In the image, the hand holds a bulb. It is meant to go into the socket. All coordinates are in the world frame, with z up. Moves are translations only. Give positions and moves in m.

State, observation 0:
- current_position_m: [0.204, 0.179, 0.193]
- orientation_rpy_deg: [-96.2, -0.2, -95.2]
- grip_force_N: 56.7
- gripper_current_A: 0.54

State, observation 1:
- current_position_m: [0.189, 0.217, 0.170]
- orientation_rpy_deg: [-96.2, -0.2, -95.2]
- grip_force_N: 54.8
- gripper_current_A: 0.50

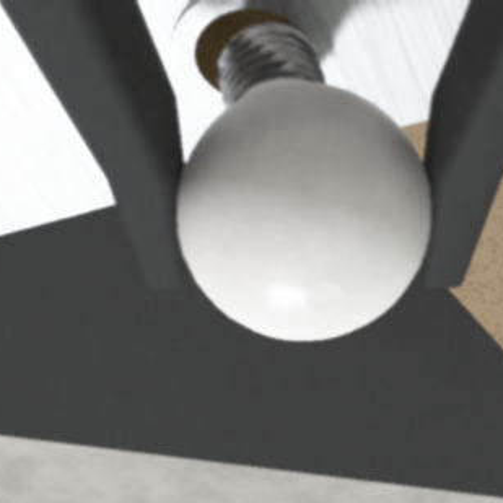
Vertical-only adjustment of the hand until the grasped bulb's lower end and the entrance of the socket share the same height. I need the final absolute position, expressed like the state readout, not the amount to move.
[0.189, 0.217, 0.169]
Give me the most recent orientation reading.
[-96.2, -0.2, -95.2]
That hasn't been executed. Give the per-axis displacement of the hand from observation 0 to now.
[-0.015, 0.038, -0.023]
